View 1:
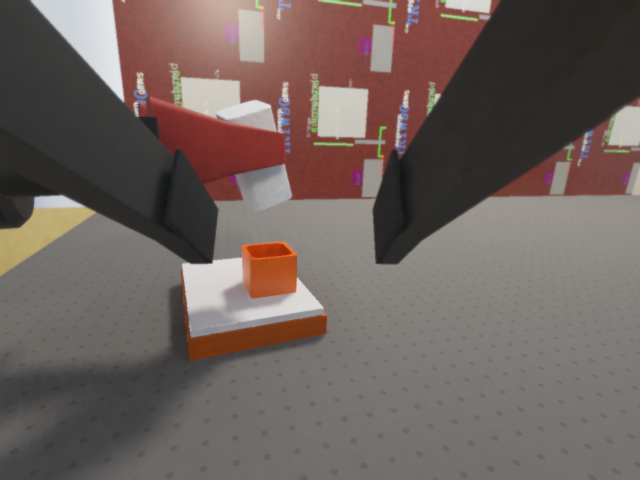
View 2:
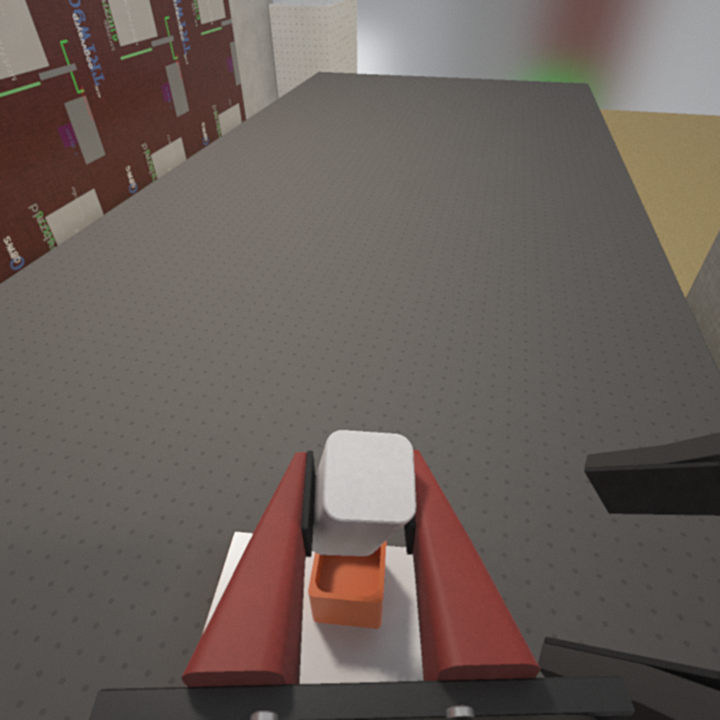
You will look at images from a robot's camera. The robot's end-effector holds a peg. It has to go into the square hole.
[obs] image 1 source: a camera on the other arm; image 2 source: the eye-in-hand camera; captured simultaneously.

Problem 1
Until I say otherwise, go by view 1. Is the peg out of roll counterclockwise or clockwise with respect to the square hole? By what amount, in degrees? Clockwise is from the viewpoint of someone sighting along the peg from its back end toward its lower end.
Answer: 7° counterclockwise

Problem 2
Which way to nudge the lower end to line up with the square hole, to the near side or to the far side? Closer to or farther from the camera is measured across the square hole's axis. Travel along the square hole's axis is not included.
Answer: Near side

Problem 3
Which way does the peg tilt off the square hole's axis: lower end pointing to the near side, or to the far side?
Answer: Far side

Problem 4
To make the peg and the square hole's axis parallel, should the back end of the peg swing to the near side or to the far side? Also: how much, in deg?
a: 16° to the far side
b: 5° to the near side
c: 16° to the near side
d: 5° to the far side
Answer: a

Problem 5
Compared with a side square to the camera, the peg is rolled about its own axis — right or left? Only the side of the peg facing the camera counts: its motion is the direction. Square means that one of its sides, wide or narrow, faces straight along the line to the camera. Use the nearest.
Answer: Right

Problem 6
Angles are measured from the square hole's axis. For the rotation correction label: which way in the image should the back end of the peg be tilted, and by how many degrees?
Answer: Right, 14°

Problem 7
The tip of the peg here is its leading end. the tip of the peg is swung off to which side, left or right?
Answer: right

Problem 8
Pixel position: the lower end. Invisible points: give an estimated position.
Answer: (267, 198)

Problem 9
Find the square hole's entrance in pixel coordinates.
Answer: (268, 250)

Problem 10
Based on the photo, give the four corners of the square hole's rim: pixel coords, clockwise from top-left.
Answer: (244, 245), (282, 242), (294, 254), (253, 258)

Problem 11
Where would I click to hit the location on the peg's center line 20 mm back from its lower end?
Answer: (257, 163)

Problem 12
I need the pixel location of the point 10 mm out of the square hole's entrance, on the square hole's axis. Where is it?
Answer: (268, 232)

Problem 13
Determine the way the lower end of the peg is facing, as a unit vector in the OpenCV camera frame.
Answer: [0.16, 0.81, 0.56]

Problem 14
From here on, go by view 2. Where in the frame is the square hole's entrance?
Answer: (349, 562)

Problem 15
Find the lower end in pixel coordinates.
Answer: (343, 518)

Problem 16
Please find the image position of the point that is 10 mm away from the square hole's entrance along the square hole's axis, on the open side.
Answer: (348, 548)

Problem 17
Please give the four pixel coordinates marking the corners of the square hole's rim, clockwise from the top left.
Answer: (323, 531), (382, 536), (377, 597), (313, 591)

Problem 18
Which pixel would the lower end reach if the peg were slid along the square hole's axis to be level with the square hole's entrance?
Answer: (345, 562)

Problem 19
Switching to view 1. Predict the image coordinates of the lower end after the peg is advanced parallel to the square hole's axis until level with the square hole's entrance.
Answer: (268, 249)

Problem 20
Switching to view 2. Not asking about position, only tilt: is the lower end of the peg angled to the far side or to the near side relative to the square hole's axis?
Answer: Far side
